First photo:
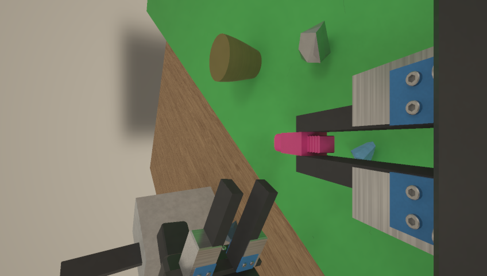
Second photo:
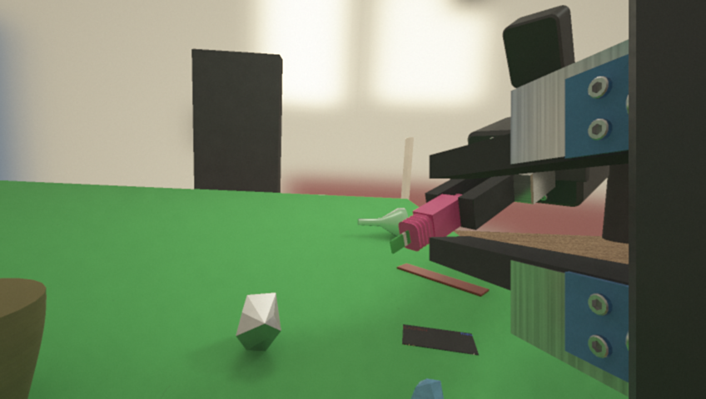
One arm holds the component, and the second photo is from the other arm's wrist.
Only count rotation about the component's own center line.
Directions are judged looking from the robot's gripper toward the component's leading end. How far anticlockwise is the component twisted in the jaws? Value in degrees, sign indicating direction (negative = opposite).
0.0
